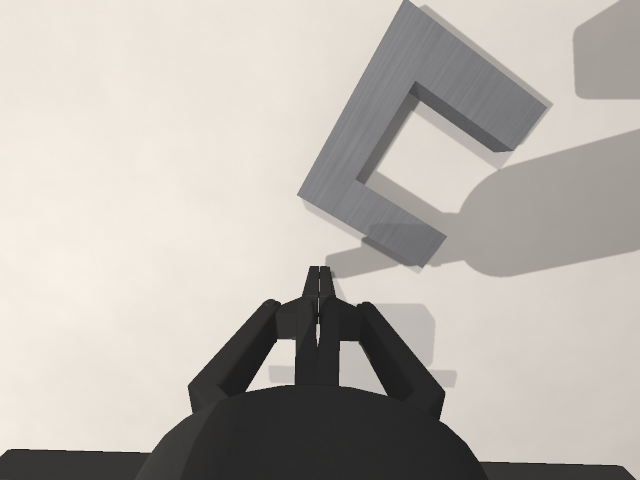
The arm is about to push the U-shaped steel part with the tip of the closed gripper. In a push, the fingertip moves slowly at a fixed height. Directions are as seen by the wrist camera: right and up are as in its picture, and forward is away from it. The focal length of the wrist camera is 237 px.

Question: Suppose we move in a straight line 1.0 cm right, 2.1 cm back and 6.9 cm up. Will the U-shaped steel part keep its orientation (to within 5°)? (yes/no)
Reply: no
